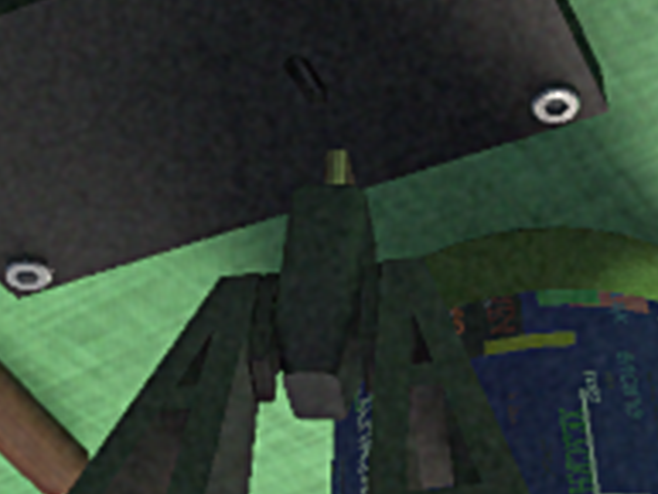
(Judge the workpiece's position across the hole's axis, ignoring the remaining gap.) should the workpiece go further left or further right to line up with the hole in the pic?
further left
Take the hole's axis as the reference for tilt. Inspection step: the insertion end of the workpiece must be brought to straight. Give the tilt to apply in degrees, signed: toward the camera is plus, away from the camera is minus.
-4°
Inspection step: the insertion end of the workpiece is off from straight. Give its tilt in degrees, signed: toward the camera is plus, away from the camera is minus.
4°
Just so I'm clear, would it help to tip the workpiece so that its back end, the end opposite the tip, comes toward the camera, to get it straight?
Yes
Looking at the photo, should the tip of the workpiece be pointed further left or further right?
It should be pointed further left.
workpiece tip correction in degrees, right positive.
-5
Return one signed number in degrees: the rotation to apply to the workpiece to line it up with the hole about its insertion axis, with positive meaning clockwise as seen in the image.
-18
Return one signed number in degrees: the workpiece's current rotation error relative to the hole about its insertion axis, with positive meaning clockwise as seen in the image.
18
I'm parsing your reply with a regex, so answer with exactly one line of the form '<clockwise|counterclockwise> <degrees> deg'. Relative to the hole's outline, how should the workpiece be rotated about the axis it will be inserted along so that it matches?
counterclockwise 18 deg
